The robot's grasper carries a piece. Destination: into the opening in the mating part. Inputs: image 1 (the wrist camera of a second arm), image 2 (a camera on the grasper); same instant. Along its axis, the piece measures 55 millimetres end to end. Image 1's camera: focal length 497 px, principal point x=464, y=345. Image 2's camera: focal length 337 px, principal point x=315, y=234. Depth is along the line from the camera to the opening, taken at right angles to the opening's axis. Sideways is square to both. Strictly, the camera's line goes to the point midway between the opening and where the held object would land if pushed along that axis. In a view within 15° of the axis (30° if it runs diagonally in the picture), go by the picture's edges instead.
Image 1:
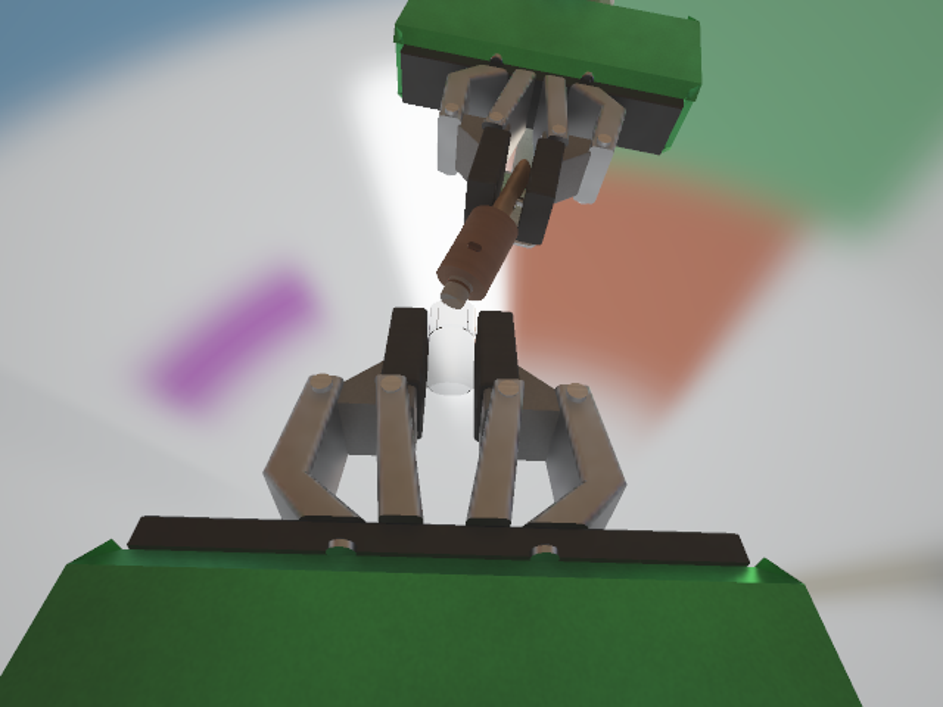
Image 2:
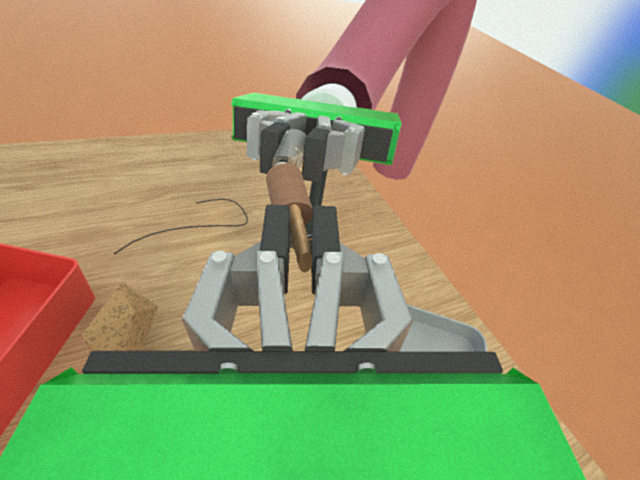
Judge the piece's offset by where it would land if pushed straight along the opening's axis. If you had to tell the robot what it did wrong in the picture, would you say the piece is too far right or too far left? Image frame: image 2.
I'd say it's too far left.
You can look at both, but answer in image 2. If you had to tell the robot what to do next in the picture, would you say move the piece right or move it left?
I'd say move it right.
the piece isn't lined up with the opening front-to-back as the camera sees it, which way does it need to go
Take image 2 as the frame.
back, away from the camera
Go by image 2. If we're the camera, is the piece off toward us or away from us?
toward us
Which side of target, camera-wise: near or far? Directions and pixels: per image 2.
Near.
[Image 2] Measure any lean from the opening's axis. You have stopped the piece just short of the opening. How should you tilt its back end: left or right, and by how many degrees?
Left, 23.0°
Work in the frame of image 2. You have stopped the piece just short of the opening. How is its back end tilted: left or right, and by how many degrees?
Right, 23.0°
